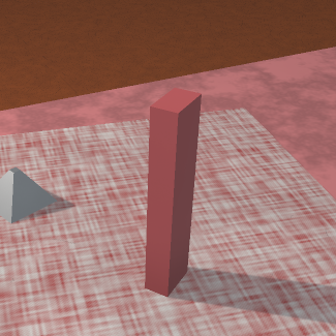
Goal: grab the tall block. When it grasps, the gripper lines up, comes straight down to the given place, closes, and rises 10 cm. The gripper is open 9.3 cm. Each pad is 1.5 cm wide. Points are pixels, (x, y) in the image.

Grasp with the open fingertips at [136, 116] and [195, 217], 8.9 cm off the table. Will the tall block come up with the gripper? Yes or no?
No
